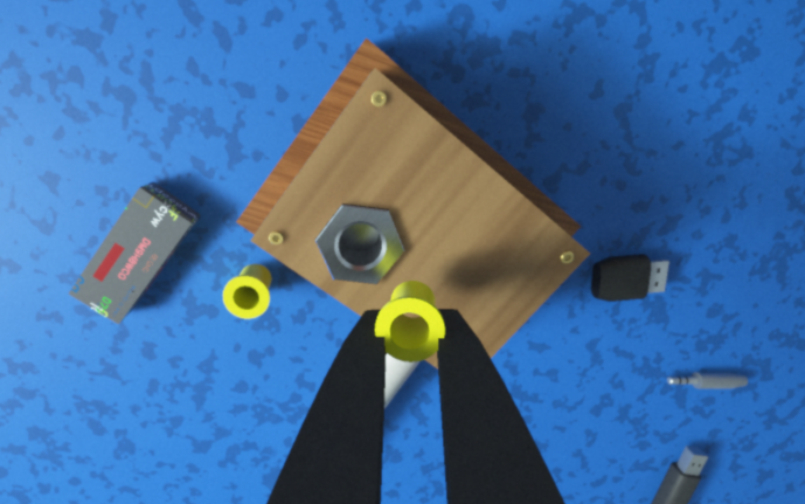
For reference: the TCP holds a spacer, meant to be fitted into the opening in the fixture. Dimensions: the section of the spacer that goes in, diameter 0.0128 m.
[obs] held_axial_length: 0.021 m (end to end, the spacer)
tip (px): [413, 301]
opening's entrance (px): [360, 246]
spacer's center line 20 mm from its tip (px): [409, 329]
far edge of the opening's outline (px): [365, 266]
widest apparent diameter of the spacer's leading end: 44 px
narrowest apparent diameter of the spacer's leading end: 41 px
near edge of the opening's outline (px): [355, 225]
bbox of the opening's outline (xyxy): [338, 224, 382, 267]
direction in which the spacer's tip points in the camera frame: [0.11, -0.29, 0.95]
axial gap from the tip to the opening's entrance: 10.1 mm
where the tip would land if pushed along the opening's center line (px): [408, 288]
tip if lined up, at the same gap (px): [361, 256]
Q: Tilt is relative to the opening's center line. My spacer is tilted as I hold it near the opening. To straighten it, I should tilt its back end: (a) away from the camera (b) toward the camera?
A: a
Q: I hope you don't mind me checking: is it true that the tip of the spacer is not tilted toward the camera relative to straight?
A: Yes
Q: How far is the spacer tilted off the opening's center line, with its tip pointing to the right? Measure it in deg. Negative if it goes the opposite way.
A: 9
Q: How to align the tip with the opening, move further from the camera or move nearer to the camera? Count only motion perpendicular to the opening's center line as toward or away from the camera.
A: nearer
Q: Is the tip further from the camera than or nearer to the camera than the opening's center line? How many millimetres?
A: further, 16.8 mm
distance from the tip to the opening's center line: 20.3 mm
